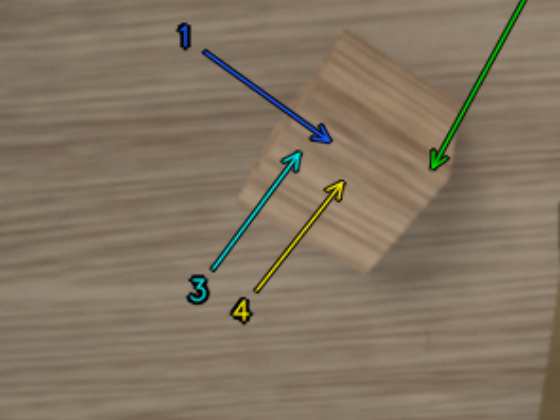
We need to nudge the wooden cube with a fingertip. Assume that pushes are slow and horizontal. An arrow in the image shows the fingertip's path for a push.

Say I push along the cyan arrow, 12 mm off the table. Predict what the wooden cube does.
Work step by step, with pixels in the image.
The push goes from (213, 269) to (298, 153).
In the image, it goes mostly up.
The center of mass is at (355, 148). Projected to the push's height, it's at (359, 137).
The push's line passes left of the center of mass.
Pushing up, left of the center of mass, turns it clockwise.
Answer: It slides, and turns clockwise by about 15° (seen from above).
